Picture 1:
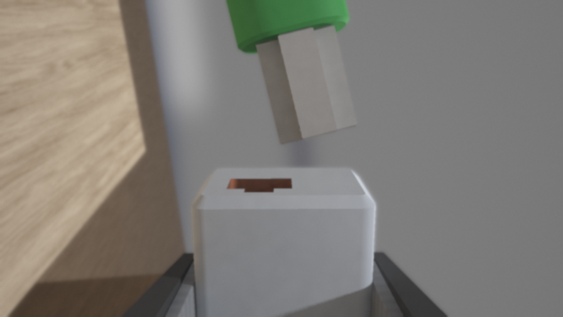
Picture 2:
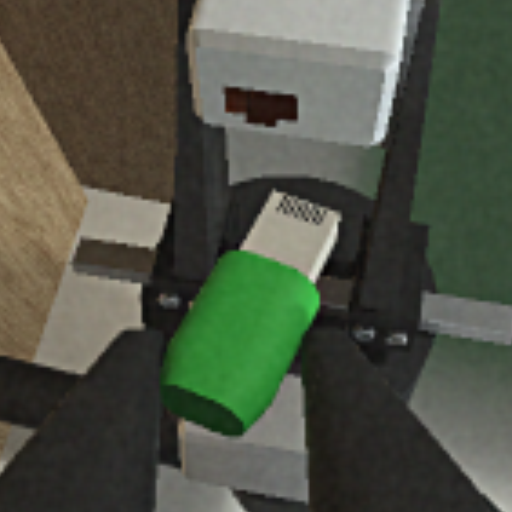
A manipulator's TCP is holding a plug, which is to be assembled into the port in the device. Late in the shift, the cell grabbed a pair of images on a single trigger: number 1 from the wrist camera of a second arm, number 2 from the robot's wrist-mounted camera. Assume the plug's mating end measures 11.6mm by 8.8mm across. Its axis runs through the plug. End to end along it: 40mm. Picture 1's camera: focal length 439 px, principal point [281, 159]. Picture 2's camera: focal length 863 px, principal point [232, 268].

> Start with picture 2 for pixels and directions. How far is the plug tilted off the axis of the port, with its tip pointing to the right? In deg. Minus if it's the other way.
14.3
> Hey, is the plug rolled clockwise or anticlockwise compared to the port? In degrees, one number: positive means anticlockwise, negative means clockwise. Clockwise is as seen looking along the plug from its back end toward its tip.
1.4
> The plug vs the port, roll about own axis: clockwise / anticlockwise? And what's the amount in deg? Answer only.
1.4° anticlockwise
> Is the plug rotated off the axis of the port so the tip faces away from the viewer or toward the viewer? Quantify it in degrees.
7.9° away
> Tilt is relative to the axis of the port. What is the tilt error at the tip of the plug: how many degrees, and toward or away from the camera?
7.9° away from the camera
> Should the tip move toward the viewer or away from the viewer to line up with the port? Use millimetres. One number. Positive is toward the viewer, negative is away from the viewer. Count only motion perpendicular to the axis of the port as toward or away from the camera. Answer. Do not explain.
12
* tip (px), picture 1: [317, 135]
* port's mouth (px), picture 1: [260, 183]
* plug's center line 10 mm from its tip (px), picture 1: [301, 71]
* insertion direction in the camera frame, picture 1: [0.01, 0.97, 0.23]
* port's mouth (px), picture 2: [261, 104]
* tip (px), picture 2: [305, 214]
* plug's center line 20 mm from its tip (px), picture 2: [256, 305]
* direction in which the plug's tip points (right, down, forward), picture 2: [0.42, -0.74, 0.53]
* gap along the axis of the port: 11 mm
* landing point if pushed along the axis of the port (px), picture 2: [316, 157]
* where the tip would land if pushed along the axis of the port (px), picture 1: [316, 205]
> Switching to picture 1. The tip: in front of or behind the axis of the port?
in front
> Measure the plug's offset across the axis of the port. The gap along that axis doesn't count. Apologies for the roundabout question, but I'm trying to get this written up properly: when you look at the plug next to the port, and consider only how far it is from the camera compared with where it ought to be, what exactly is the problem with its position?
It's too close to the camera
